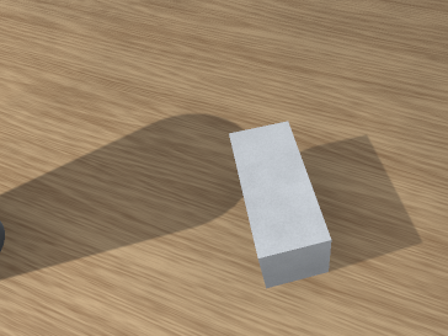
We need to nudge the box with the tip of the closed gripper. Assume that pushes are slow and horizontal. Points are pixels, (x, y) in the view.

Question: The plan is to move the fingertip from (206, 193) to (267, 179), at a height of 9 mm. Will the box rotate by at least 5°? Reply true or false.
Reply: true
